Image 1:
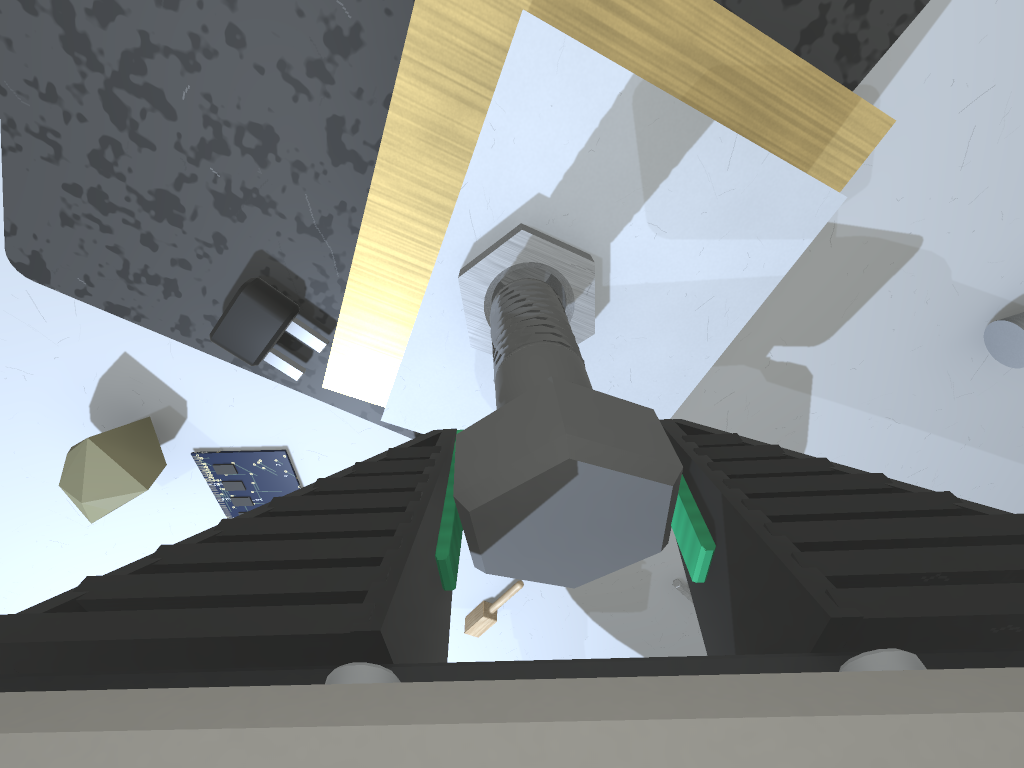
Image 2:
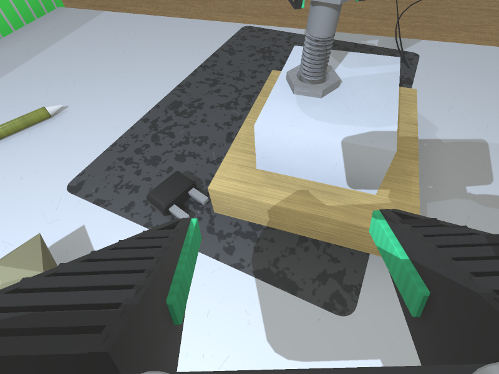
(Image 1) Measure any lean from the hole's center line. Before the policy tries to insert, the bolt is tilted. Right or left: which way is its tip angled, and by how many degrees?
Left, 3 degrees
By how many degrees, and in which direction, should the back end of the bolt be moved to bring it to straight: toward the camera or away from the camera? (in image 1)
4°, toward the camera
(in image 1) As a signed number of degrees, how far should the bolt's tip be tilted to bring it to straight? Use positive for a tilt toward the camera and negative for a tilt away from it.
-4°
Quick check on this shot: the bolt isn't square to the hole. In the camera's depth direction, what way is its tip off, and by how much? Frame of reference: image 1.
Toward the camera, 4°
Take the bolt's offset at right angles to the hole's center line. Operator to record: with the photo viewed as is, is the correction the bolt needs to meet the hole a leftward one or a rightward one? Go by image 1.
Rightward
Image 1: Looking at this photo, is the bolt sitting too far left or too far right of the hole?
It's sitting too far left.
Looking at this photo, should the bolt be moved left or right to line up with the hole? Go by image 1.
It should be moved right.
